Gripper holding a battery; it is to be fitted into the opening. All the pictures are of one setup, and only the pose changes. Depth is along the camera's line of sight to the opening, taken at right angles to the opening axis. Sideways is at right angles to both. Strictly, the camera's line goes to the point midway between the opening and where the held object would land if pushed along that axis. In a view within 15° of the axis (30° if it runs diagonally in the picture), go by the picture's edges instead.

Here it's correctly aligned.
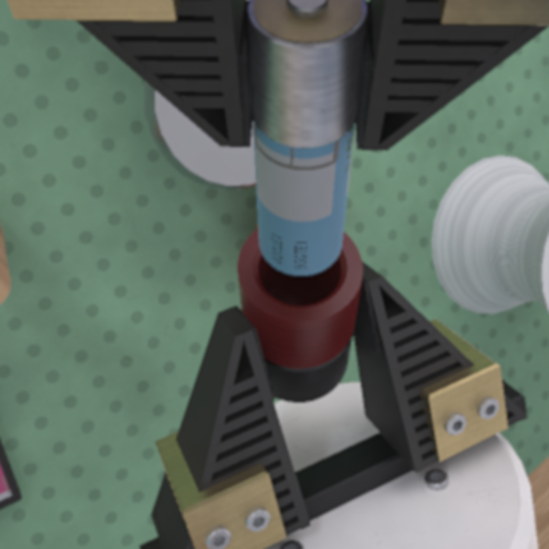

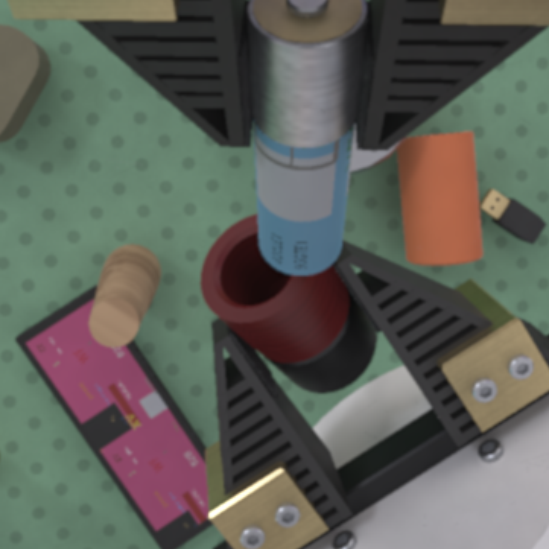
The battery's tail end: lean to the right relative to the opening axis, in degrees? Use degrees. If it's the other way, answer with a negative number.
20

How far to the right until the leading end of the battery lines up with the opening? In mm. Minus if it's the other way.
-9.0
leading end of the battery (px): x=300, y=241

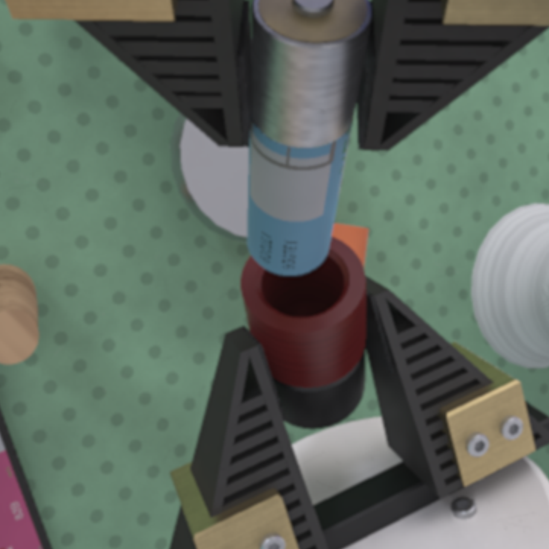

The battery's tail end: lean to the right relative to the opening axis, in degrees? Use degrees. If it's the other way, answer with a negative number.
7

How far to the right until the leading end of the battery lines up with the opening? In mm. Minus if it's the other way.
1.7

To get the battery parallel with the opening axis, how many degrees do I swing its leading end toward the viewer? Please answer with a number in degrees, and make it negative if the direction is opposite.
6
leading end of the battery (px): x=288, y=240

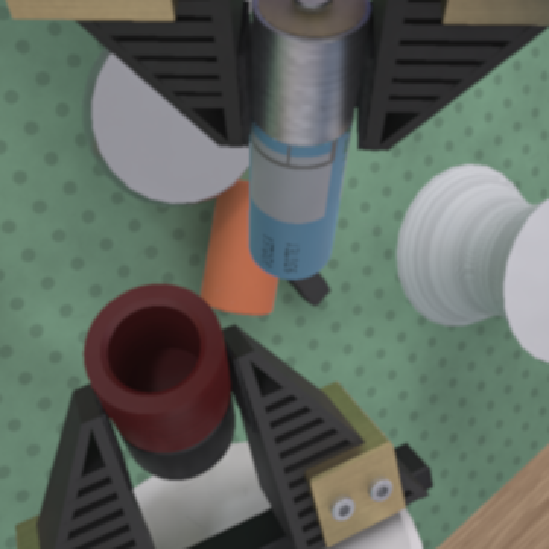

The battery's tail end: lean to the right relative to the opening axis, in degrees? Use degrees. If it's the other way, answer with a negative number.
3

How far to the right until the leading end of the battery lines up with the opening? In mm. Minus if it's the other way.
-24.9

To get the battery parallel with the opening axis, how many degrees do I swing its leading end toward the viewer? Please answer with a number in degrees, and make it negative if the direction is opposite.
-2
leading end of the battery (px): x=290, y=245

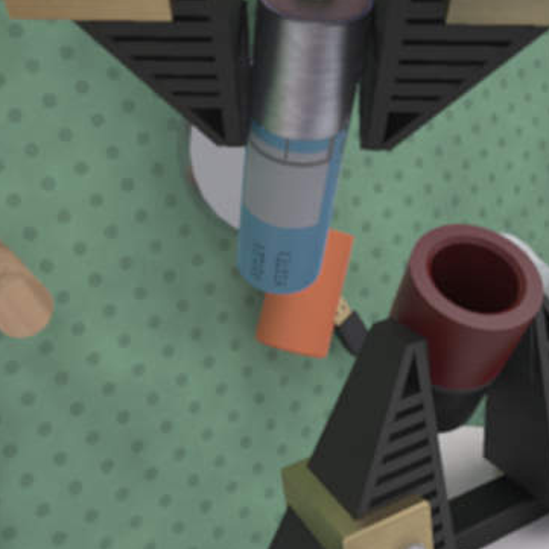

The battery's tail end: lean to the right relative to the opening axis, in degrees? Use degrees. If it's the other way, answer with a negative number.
-1

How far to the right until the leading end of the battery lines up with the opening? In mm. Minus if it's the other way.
31.8

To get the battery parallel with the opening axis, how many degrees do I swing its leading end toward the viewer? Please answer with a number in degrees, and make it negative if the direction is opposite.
-2
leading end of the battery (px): x=278, y=262

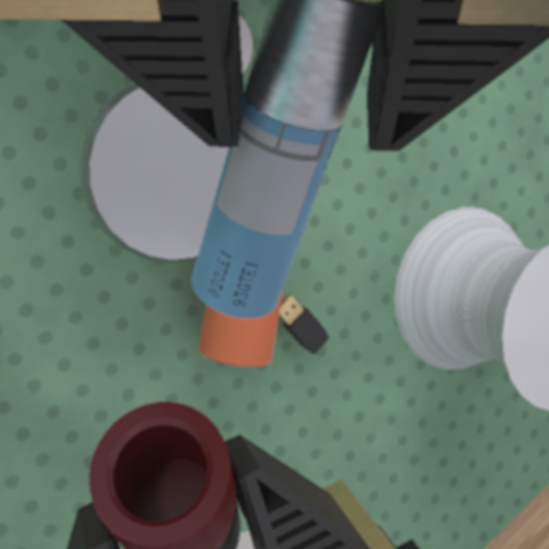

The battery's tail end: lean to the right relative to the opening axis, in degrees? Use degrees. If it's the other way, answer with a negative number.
23

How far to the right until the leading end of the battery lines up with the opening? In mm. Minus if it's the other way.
-18.1

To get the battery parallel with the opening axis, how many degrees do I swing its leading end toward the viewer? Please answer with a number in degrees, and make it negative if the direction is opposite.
-18
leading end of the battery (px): x=234, y=290

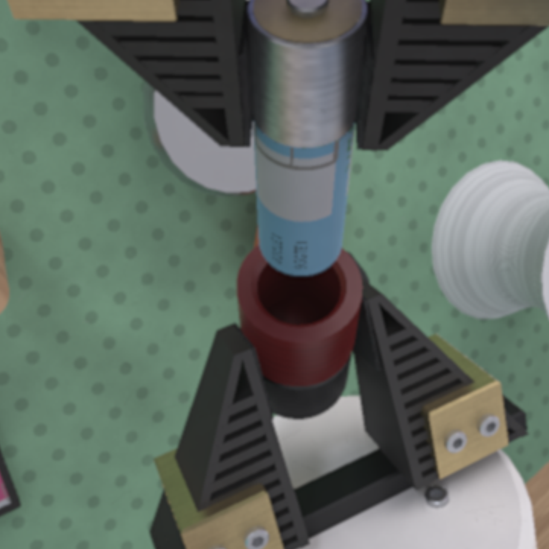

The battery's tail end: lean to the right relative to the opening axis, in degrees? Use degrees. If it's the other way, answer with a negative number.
0

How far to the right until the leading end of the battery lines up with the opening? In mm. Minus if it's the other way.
-0.1

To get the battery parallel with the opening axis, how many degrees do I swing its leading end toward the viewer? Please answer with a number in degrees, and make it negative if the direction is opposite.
0
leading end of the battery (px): x=300, y=241

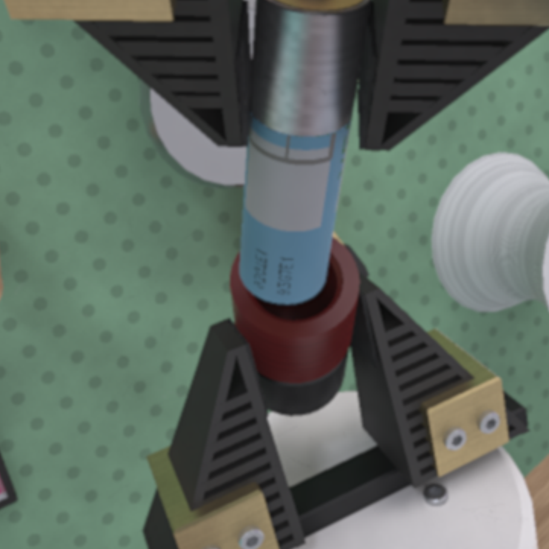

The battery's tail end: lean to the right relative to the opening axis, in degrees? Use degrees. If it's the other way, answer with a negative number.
5

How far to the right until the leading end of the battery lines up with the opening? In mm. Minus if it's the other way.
2.0

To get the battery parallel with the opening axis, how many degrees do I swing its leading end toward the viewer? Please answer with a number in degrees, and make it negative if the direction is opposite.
-14
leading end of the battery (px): x=282, y=273
